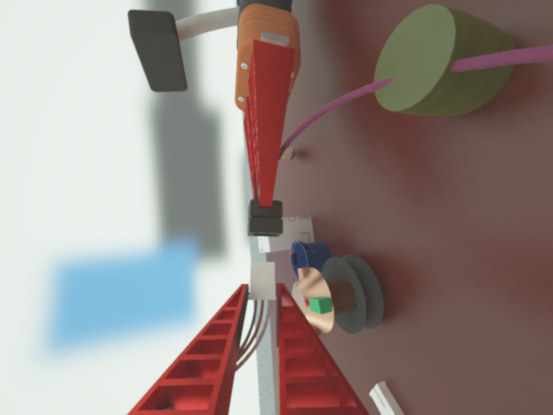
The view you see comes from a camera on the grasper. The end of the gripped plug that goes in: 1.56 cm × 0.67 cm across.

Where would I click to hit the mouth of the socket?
[264, 234]

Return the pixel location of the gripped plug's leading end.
[263, 262]

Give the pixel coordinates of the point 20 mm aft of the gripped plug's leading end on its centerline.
[262, 295]

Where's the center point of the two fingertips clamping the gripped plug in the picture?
[262, 288]

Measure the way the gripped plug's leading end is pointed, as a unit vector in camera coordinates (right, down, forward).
[-0.01, -0.95, 0.32]

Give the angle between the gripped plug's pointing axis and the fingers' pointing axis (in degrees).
57°

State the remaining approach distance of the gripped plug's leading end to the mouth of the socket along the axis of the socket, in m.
0.019 m

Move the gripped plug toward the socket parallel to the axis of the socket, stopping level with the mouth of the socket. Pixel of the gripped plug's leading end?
[263, 234]

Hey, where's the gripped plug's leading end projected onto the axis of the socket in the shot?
[264, 262]

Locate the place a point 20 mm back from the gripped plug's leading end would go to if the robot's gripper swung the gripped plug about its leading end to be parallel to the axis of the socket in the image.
[262, 295]

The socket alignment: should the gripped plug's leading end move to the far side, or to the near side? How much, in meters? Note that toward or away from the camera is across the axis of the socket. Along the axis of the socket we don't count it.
Hard to tell from this view: somewhere between 0.002 m to the near side and 0.013 m to the far side. A closer look or another angle would help.

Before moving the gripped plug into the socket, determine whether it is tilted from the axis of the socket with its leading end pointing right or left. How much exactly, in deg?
0°

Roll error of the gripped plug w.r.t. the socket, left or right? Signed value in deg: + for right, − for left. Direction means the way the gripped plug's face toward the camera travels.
-13

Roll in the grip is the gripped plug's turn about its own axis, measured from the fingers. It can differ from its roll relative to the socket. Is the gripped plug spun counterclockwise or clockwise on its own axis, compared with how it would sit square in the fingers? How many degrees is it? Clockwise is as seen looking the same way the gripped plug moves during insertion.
0°

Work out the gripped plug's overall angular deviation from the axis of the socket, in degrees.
0°
